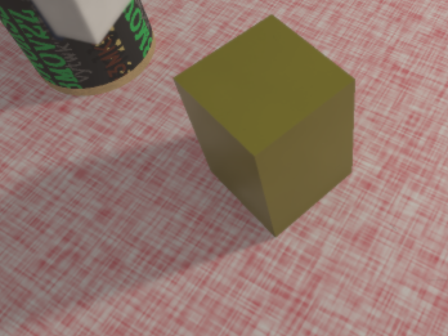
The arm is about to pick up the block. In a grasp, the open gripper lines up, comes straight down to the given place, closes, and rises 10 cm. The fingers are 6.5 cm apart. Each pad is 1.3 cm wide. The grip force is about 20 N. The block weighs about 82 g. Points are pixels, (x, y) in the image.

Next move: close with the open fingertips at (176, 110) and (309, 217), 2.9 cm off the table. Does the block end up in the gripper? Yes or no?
Yes
